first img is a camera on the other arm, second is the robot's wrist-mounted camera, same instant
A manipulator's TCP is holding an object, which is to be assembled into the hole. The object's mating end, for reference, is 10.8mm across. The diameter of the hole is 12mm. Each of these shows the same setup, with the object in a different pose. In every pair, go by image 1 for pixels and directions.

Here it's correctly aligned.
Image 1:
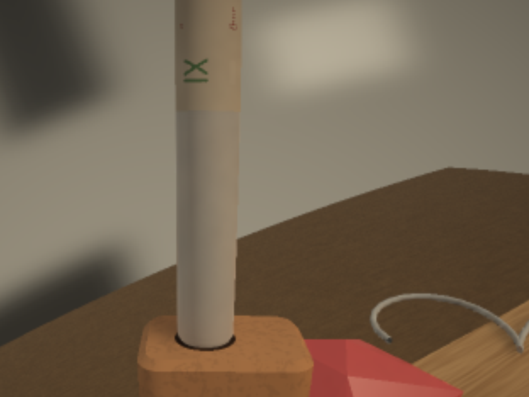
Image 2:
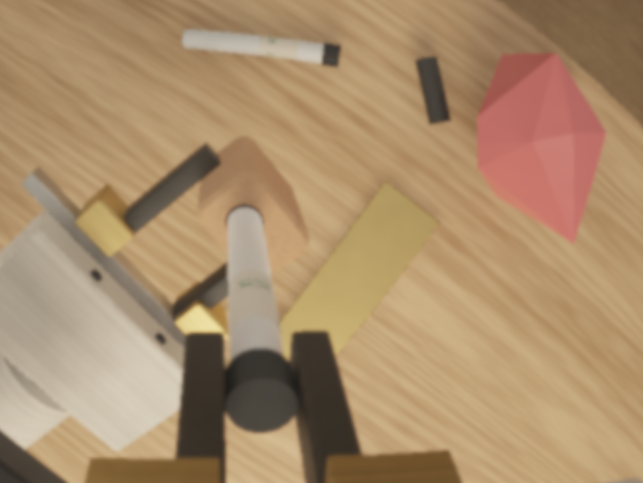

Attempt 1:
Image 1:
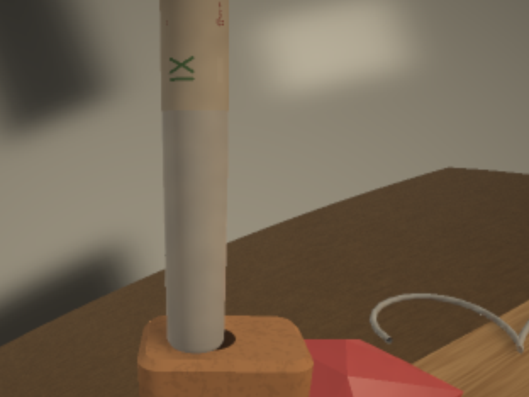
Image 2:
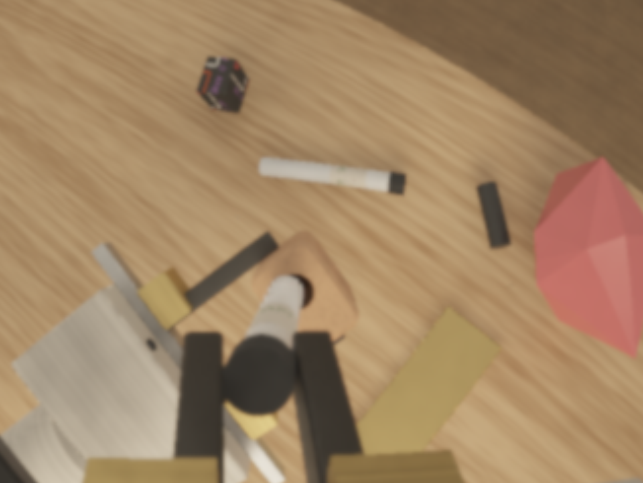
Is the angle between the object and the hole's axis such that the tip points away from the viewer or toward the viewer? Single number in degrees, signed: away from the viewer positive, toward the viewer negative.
1

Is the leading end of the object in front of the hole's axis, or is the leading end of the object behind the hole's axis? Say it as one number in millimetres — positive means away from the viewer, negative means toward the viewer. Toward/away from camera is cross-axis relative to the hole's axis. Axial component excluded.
-2.5

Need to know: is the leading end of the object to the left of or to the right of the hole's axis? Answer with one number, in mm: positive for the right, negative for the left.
-1.8

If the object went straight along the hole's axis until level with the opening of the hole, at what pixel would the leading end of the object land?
(195, 342)

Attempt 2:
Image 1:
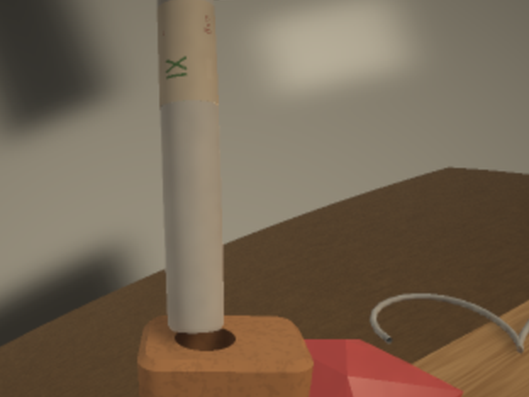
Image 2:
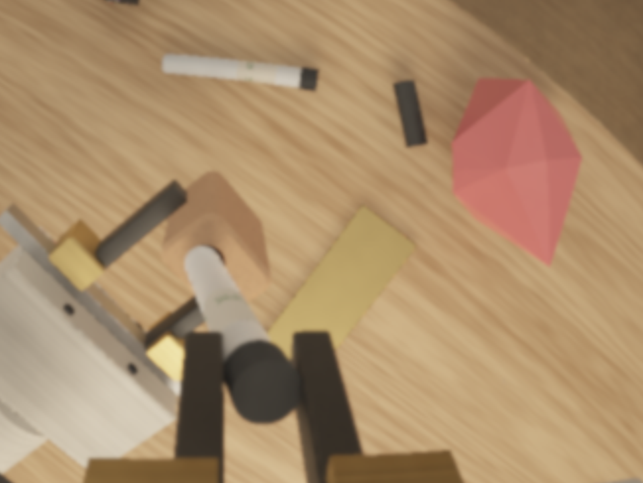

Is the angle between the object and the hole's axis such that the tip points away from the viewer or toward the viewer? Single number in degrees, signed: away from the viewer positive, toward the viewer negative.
-14

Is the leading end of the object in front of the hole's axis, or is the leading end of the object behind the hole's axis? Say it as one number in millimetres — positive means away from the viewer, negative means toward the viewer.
-0.6

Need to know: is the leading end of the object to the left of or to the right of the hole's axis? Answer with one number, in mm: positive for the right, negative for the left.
-1.8

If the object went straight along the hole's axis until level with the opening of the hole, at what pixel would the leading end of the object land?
(196, 338)
